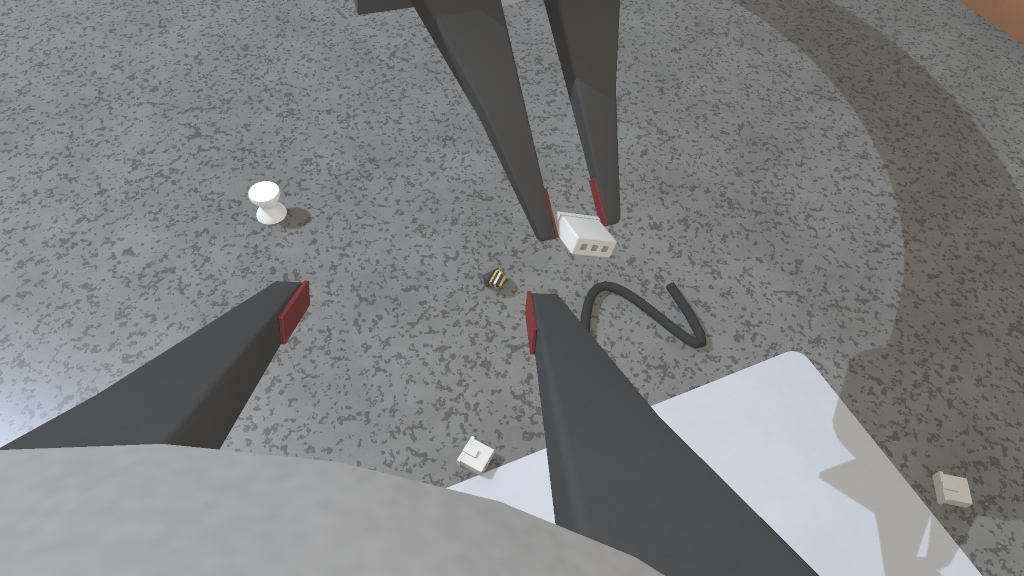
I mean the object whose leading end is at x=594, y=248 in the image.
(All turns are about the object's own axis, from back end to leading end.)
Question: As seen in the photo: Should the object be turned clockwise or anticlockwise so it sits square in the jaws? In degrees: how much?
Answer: 21.4° anticlockwise
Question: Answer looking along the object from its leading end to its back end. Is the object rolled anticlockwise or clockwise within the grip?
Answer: clockwise
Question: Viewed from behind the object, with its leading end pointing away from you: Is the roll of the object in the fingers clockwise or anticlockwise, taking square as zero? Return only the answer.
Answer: anticlockwise
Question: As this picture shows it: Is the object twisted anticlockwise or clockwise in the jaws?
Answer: clockwise
